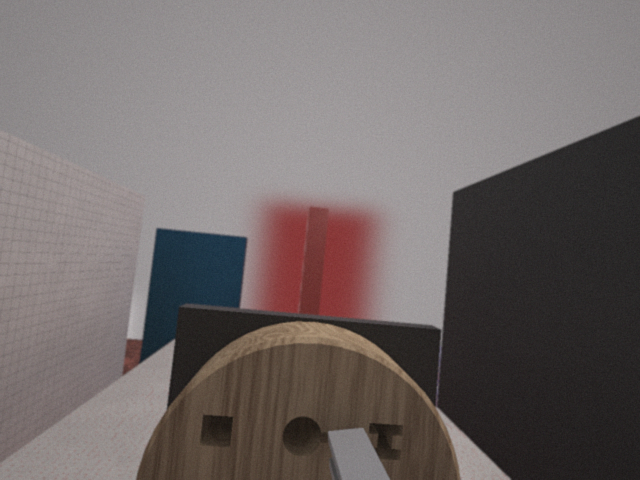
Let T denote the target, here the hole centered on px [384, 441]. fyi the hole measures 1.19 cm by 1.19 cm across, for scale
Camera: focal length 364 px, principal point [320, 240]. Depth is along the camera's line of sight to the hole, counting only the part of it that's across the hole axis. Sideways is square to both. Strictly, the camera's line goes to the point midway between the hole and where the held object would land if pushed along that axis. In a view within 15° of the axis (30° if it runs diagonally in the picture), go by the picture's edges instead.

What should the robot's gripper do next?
Tilt the gripped part's rear end 2° left, pivoting on its leading end. Twist it 8° clockwise, as seen from its rear end. Shift the gripped part 12.6 mm right and 7.4 mm away from the camera. Then guide it straight in.
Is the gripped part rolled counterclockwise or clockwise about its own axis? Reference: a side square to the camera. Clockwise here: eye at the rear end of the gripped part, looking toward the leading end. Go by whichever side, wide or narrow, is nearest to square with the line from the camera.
Clockwise
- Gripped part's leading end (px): [346, 448]
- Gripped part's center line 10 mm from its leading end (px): [352, 465]
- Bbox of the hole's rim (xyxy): [366, 422, 402, 460]
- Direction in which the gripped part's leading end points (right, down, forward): [-0.11, 0.06, 0.99]
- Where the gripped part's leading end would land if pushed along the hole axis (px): [343, 437]
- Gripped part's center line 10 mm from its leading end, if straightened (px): [351, 465]
